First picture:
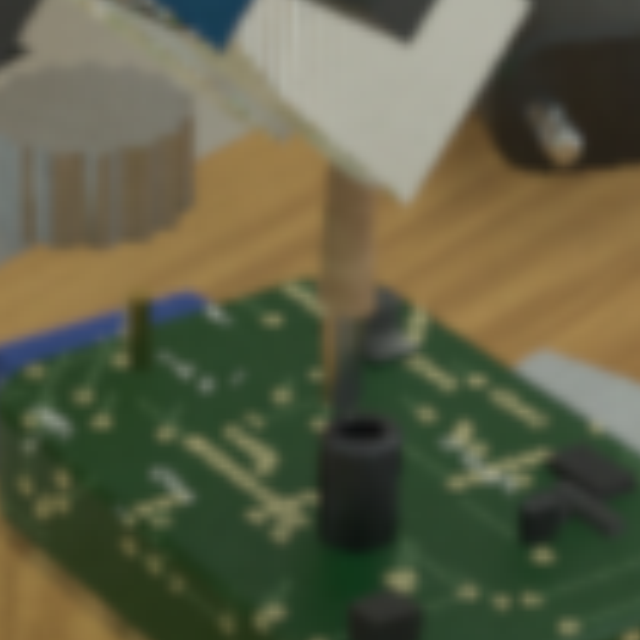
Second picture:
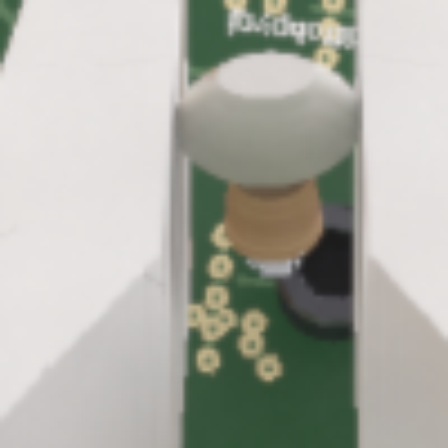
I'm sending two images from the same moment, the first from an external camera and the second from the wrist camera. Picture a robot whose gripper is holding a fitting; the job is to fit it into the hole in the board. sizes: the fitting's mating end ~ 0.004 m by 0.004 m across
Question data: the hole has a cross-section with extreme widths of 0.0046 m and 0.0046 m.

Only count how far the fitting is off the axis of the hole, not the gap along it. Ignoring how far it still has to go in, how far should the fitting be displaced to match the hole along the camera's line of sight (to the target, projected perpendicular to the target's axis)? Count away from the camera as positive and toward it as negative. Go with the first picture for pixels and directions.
-3.6 mm
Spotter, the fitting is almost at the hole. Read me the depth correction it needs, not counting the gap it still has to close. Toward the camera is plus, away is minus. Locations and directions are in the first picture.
+3.6 mm
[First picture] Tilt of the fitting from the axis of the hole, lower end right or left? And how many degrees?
0 degrees
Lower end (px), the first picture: [340, 401]
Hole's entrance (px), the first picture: [361, 429]
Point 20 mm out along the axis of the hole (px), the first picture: [369, 246]
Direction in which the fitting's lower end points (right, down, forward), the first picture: [0.03, 0.78, 0.62]
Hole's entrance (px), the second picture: [333, 263]
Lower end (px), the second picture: [274, 247]
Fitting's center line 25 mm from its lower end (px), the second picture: [272, 189]
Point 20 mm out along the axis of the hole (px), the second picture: [338, 222]
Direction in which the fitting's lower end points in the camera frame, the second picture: [0.00, 0.39, 0.92]
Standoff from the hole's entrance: 1.2 mm
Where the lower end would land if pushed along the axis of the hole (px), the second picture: [275, 250]
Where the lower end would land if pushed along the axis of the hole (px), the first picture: [340, 411]
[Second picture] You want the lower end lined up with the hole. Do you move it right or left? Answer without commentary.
Right
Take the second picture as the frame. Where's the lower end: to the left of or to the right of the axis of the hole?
Left
